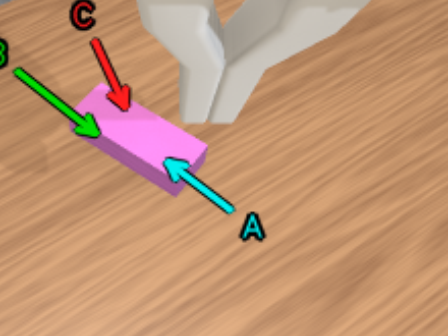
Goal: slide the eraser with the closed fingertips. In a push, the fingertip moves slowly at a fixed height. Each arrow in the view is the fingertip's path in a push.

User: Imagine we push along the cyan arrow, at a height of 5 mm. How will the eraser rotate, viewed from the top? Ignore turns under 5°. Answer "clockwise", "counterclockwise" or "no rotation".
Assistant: no rotation
